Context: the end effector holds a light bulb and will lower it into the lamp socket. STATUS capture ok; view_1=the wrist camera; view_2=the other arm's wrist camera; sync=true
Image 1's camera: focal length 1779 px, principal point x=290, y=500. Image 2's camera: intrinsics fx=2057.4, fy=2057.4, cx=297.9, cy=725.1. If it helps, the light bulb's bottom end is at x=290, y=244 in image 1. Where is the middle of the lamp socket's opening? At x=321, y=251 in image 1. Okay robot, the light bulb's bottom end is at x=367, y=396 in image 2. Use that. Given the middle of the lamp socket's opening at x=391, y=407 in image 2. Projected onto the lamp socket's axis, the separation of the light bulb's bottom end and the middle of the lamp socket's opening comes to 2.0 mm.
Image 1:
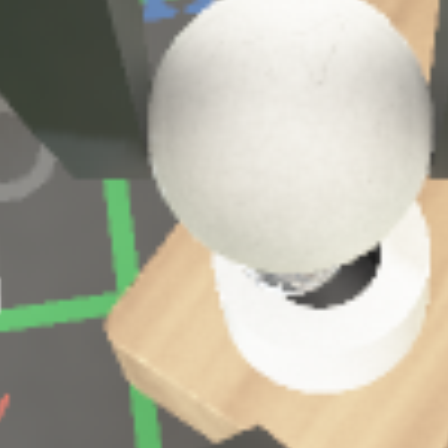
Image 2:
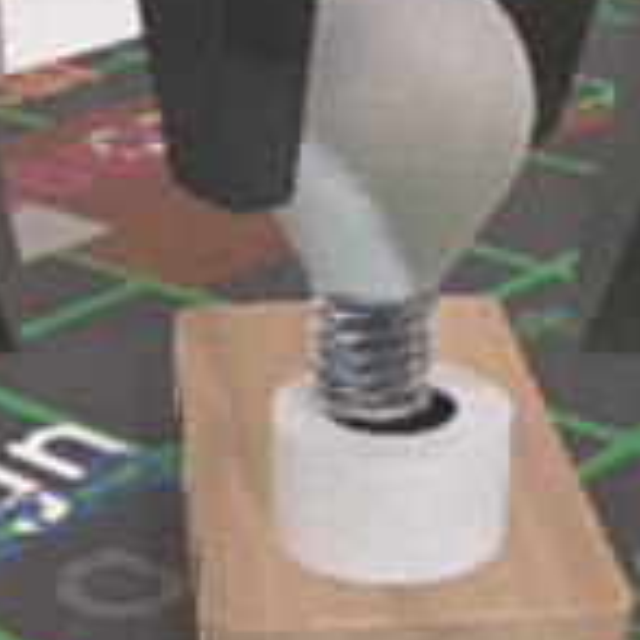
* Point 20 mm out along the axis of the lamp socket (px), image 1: x=314, y=171
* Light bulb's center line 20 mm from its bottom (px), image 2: x=380, y=190
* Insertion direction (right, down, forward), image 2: [0.00, 0.83, 0.55]
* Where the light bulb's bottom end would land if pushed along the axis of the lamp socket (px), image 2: x=367, y=416
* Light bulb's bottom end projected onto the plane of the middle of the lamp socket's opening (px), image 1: x=291, y=252
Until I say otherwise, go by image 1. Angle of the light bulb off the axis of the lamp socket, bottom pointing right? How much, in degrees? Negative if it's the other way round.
-3
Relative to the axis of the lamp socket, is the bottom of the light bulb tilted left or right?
Left
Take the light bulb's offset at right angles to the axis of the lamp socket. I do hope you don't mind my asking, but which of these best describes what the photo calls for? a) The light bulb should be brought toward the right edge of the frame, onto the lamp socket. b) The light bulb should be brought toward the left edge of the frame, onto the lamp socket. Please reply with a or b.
a
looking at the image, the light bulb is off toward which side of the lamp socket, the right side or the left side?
the left side
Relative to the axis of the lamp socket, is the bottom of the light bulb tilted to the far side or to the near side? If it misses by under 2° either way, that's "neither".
neither
